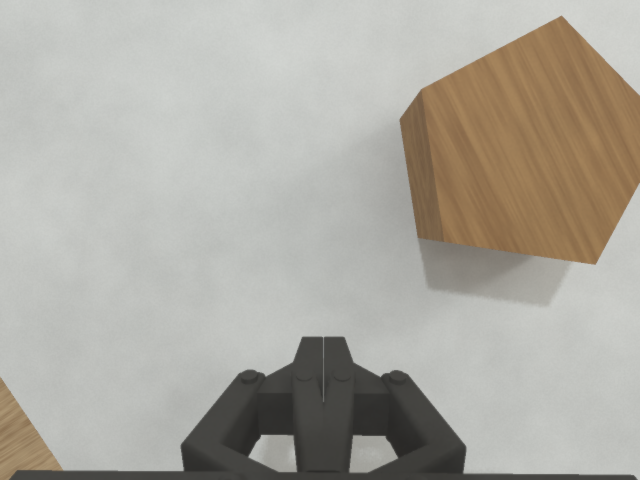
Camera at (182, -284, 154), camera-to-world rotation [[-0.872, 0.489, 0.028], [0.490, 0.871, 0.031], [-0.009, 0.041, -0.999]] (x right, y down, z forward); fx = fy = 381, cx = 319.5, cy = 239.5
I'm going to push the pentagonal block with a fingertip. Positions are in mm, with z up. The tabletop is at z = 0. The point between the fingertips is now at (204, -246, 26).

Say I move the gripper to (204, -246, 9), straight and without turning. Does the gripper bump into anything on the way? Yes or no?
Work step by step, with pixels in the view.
Path of the gripper's tip: (323, 354) to (323, 339)
Height above the table: 26 mm to 9 mm
Nothing is in the way.
Answer: No
